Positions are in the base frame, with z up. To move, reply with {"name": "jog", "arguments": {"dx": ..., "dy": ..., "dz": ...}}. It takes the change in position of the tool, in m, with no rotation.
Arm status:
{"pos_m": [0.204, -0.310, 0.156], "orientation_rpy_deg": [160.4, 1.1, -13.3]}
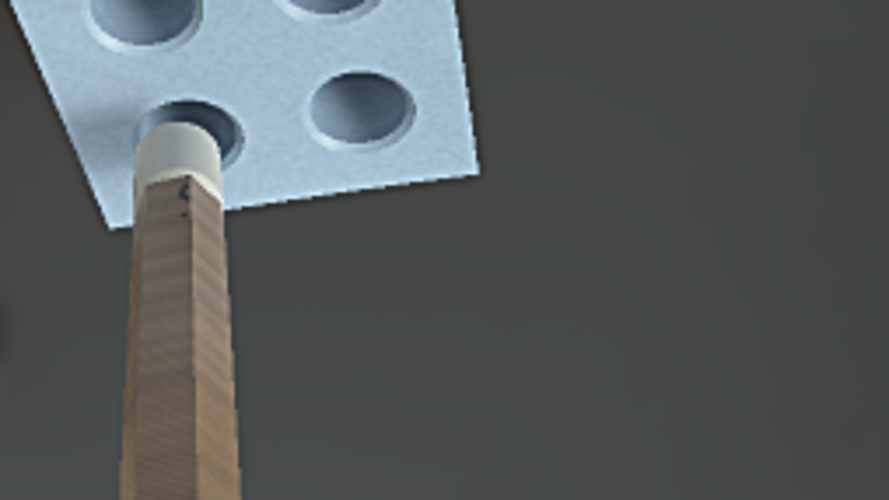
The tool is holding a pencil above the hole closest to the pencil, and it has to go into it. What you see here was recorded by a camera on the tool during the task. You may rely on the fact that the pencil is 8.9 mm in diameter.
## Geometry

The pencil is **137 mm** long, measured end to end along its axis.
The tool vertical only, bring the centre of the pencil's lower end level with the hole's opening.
{"name": "jog", "arguments": {"dx": 0.000, "dy": 0.000, "dz": -0.005}}
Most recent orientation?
[160.4, 1.1, -13.3]
